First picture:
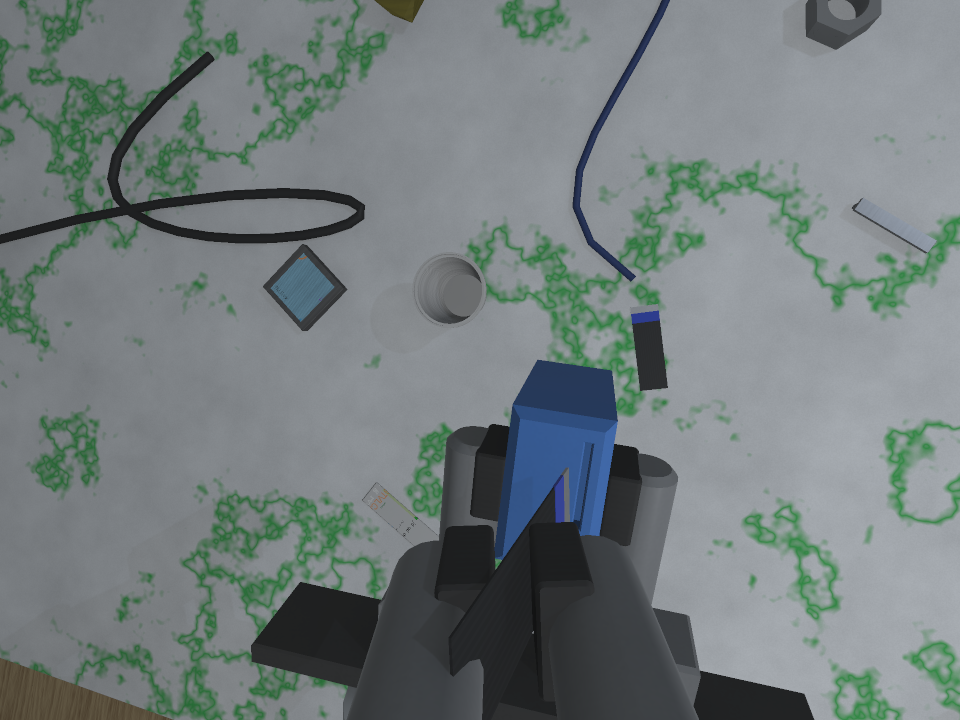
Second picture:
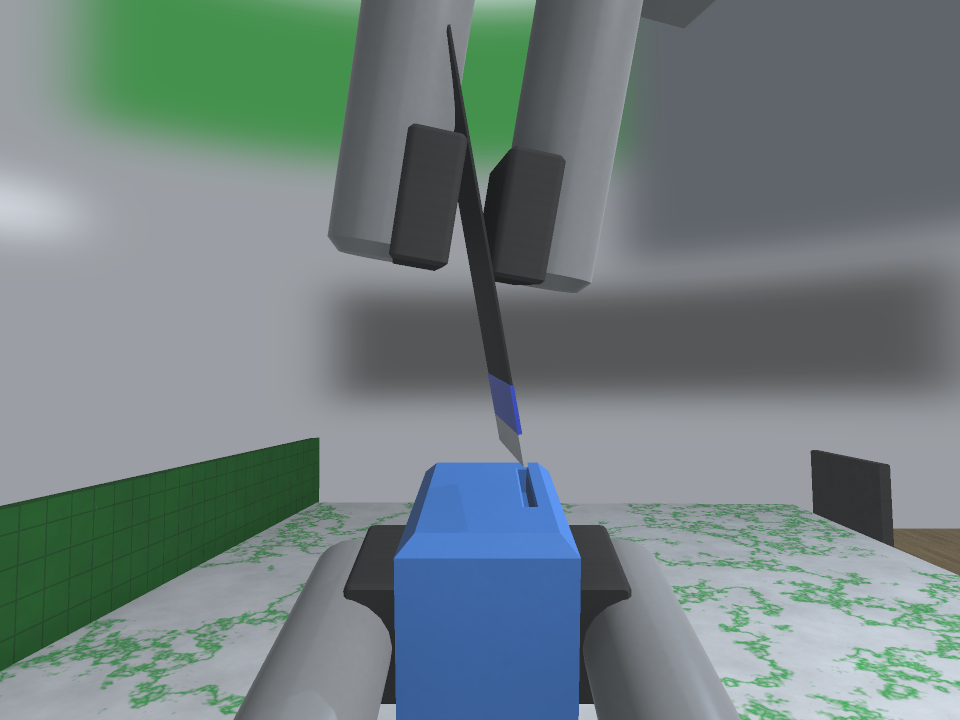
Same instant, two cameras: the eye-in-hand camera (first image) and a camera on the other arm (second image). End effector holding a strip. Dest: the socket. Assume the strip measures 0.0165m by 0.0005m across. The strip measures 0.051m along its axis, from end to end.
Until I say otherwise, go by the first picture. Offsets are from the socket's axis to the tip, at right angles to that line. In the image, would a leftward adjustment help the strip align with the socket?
No

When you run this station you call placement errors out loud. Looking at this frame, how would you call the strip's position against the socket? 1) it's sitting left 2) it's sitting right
1

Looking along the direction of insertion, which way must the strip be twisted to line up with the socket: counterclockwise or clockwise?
clockwise

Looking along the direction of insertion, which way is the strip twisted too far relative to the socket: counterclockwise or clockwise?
counterclockwise

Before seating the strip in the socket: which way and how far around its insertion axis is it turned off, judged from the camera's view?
counterclockwise 9°

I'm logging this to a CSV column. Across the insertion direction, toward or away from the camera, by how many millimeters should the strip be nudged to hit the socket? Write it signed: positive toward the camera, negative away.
2.6

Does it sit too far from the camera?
Yes.

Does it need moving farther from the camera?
No.

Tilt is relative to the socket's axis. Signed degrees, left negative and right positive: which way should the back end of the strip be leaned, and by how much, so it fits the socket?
+10°

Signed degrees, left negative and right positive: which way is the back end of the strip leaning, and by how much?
-10°
